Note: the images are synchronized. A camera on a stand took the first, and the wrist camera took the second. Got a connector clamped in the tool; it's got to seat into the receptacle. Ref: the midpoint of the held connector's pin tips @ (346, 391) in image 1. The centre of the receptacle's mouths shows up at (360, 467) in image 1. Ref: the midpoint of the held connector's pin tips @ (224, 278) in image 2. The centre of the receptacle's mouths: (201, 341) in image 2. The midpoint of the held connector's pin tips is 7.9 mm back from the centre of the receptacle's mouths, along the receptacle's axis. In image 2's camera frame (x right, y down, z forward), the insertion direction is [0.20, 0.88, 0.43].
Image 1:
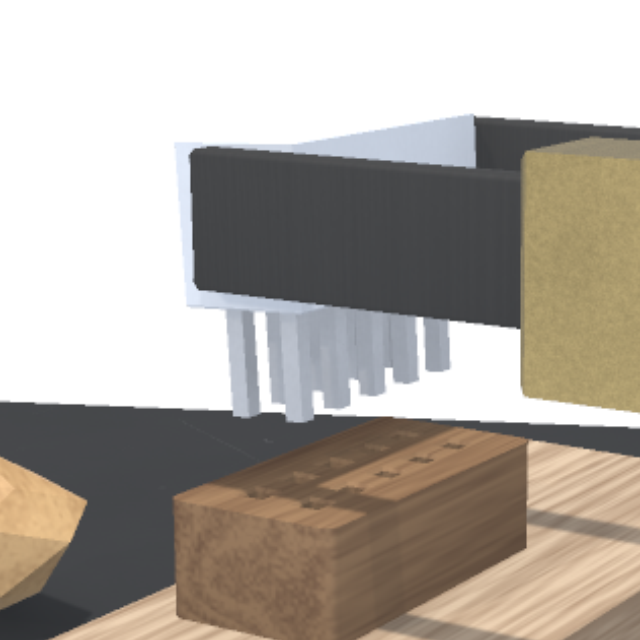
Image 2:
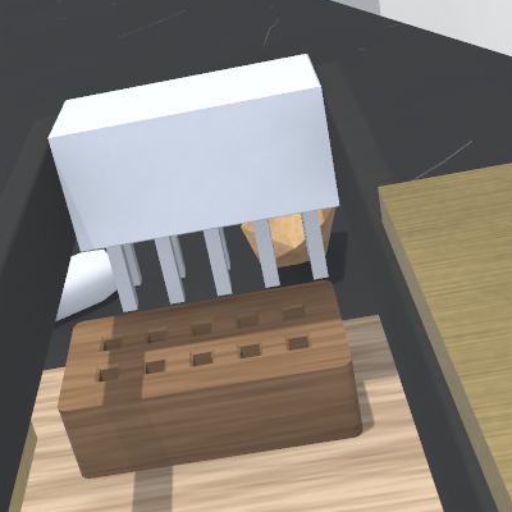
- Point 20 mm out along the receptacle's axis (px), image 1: (359, 311)
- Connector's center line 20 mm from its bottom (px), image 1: (337, 236)
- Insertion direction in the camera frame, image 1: [-0.02, 0.96, 0.27]
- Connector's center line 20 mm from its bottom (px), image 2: (201, 173)
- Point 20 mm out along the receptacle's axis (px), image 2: (176, 242)
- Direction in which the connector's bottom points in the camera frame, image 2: [0.20, 0.91, 0.37]
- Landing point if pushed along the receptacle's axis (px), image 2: (232, 316)
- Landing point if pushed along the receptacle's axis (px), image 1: (347, 451)
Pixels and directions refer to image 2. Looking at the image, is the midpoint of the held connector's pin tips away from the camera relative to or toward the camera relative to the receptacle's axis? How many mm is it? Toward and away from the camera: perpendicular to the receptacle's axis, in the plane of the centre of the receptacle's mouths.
5.0 mm away
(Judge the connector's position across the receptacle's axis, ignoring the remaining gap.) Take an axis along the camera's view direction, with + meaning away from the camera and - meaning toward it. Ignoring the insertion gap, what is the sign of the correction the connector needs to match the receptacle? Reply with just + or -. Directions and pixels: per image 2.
-
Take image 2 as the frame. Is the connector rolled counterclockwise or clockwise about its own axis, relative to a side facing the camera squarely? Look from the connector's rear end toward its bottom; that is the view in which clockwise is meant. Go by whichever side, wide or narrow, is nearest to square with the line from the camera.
Clockwise
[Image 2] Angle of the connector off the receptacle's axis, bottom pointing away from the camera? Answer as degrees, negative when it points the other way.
-3.4
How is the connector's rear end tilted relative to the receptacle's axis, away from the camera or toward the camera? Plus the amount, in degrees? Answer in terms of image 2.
3.4° away
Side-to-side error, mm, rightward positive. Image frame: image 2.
6.2 mm
